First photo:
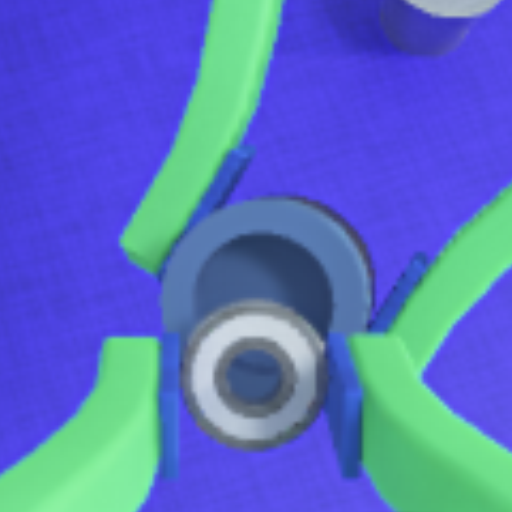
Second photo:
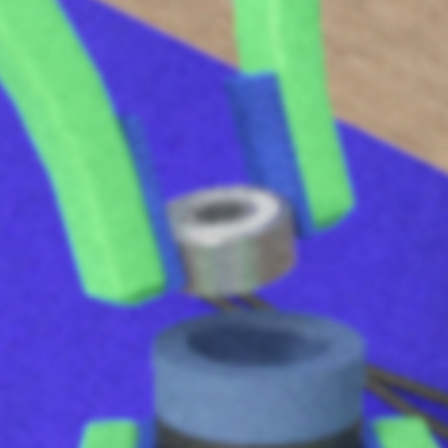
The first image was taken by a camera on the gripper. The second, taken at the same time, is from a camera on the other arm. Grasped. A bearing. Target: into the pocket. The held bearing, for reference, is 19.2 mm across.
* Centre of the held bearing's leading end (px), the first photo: (252, 371)
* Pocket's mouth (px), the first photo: (262, 304)
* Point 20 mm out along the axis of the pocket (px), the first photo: (240, 322)
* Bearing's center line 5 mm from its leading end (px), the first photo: (253, 375)
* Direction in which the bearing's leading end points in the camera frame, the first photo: [-0.02, -0.02, 1.00]
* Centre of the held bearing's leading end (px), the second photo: (227, 264)
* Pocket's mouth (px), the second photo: (258, 341)
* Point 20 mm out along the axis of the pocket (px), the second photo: (259, 197)
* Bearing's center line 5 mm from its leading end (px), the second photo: (222, 231)
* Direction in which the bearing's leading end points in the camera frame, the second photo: [0.13, 0.89, 0.45]
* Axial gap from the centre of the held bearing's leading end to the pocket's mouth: 9 mm
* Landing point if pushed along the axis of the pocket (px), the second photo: (227, 326)
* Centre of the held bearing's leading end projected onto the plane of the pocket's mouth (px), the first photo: (261, 360)
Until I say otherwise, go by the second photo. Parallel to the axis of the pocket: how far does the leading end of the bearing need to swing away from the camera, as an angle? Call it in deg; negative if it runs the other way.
-9
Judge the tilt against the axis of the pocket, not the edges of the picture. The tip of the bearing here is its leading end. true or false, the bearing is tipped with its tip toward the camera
false
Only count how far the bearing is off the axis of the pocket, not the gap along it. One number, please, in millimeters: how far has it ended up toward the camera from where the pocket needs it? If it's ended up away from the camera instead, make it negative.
-7 mm
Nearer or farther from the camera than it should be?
farther
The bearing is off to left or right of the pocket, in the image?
Left
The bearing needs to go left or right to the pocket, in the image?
Right
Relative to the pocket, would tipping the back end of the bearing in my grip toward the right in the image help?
Yes
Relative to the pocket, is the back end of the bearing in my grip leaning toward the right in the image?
No
